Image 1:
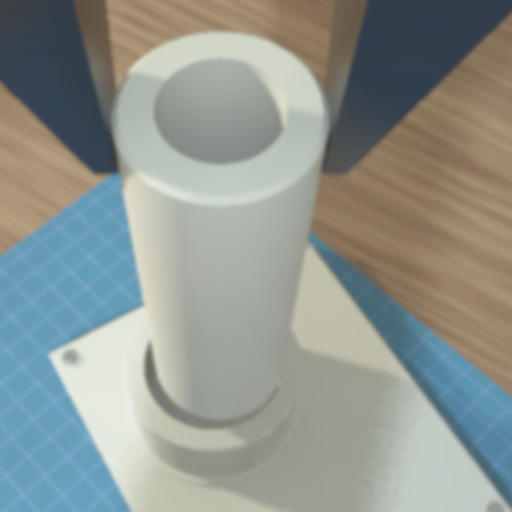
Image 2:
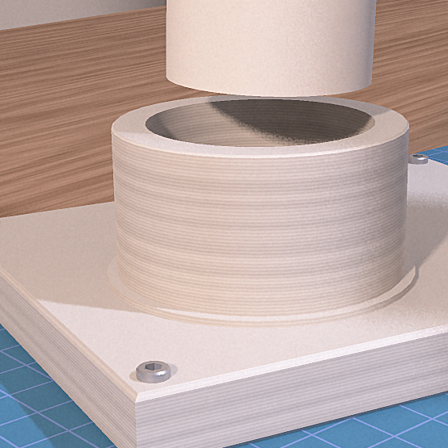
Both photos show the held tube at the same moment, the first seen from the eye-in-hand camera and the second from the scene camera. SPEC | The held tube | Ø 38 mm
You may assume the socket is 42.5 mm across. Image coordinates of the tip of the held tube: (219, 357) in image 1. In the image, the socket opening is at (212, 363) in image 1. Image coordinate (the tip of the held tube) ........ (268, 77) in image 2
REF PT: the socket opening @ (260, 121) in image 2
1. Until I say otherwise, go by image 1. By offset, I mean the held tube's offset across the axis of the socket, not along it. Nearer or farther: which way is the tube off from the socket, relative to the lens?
Nearer
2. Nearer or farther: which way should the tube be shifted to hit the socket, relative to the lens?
Farther
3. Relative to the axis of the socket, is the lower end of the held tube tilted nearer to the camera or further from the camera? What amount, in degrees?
Further, 2°
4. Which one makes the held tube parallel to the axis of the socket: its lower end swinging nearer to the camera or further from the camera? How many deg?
Nearer, 2°
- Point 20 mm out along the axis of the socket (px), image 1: (212, 334)
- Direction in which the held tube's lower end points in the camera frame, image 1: [0.00, 0.46, 0.89]
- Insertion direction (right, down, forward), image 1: [0.00, 0.49, 0.87]
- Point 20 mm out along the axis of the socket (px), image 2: (259, 11)
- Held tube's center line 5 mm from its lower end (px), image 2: (269, 50)
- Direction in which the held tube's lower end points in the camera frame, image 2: [-0.03, 0.95, 0.31]
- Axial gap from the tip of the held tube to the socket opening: 8 mm
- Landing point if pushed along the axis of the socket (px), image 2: (268, 118)
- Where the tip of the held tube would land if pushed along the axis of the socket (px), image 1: (219, 368)
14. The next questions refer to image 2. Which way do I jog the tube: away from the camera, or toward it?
toward
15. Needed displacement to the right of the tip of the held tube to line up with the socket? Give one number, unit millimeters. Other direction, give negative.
-2
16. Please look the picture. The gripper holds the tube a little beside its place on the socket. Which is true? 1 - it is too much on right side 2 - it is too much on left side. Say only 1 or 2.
1
